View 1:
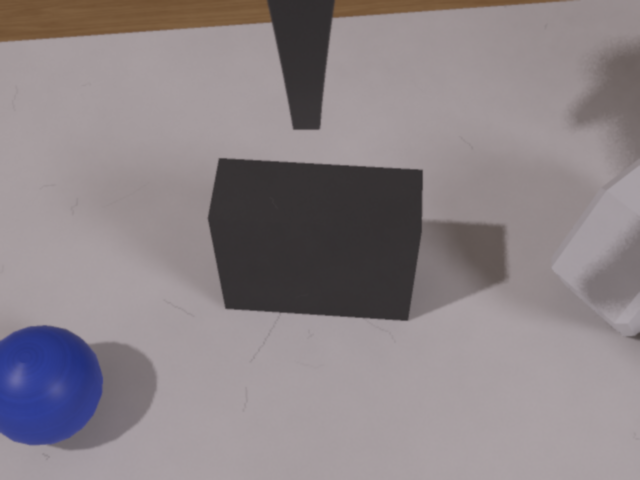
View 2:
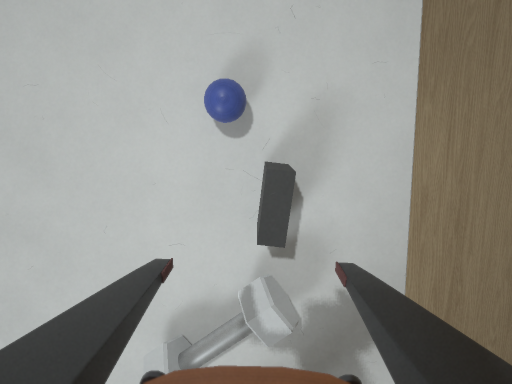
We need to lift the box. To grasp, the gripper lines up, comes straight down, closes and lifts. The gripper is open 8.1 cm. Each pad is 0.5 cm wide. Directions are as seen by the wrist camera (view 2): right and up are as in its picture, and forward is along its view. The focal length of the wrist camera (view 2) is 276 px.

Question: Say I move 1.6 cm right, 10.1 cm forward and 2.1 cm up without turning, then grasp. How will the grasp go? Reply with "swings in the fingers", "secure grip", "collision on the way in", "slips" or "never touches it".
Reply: never touches it

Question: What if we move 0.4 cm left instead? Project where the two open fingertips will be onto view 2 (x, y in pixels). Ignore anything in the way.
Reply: (164, 262) and (326, 266)

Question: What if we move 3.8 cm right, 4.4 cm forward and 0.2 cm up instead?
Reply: (250, 242) and (373, 245)

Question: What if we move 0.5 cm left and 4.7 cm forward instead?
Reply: (187, 244) and (307, 247)

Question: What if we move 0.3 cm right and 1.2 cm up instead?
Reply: (179, 239) and (341, 243)
